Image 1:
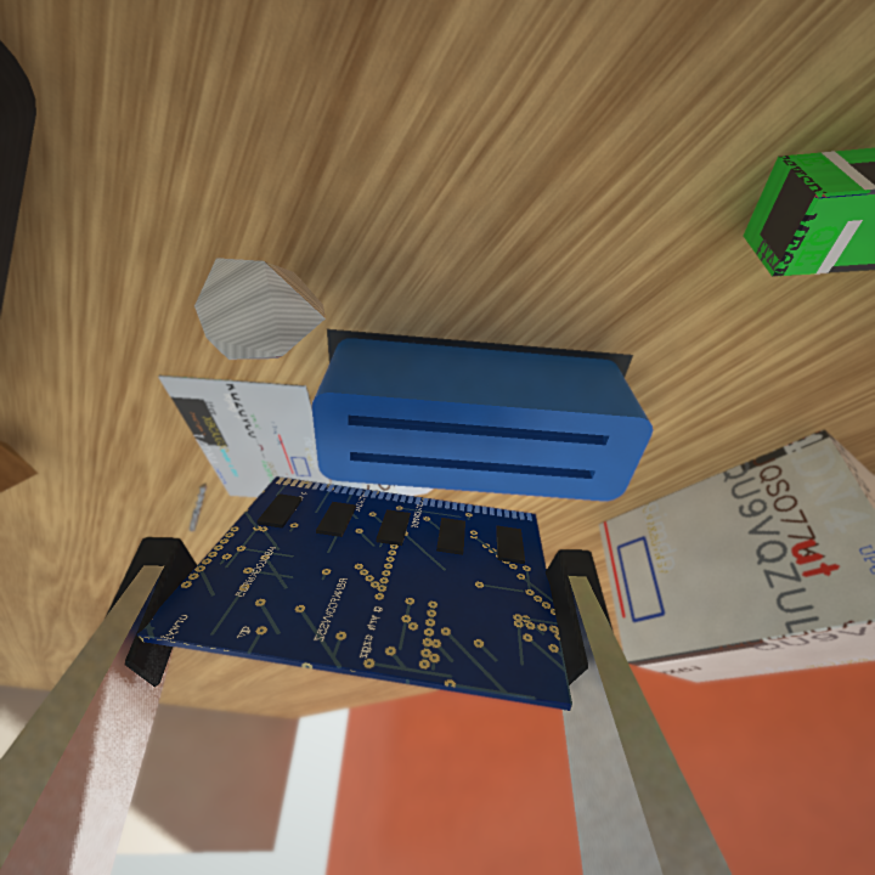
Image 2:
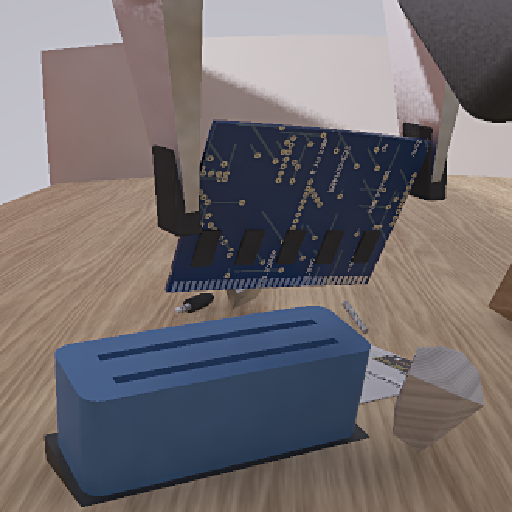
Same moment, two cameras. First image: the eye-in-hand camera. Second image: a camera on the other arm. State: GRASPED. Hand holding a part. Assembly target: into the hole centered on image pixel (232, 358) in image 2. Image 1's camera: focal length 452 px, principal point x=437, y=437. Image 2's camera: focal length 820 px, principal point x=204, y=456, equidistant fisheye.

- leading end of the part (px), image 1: x=404, y=496
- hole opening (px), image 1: x=479, y=430
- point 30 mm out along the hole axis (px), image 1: x=485, y=508
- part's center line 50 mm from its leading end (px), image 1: x=358, y=645
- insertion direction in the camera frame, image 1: [0.03, -0.61, 0.79]
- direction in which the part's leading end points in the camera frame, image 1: [0.09, -0.40, 0.91]
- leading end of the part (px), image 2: x=272, y=286
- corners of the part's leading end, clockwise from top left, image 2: x=169, y=289, x=360, y=282, x=363, y=285, x=171, y=292
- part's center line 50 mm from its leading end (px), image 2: x=326, y=146
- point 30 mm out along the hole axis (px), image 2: x=241, y=265
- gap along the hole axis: 14.8 mm
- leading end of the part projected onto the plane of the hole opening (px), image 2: x=267, y=328
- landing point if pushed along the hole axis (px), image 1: x=408, y=461
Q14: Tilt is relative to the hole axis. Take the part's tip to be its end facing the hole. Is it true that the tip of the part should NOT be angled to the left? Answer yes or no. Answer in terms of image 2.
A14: yes
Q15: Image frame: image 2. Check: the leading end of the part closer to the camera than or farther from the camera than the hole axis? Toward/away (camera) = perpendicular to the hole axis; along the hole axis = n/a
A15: farther
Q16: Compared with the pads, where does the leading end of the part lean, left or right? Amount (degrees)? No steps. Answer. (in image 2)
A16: left, 9°
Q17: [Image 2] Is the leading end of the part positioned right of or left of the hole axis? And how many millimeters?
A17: right, 9.7 mm
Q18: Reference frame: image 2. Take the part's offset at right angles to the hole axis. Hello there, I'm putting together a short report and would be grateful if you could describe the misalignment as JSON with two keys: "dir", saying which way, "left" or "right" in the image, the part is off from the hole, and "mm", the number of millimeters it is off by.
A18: {"dir": "right", "mm": 9.7}
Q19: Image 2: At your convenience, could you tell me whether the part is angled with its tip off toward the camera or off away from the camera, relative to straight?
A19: Away
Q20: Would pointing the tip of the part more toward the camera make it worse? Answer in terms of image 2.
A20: No
